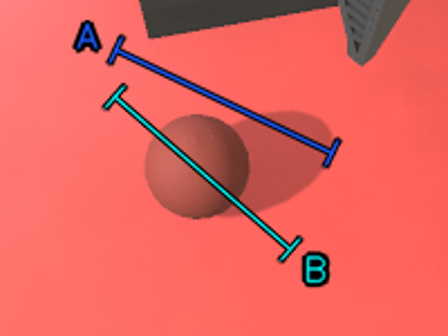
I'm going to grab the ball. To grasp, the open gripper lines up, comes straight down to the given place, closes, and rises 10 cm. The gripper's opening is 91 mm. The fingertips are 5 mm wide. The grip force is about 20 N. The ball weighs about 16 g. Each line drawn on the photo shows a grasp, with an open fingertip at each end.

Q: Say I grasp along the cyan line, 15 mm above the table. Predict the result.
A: It's held firmly, and lifts cleanly.
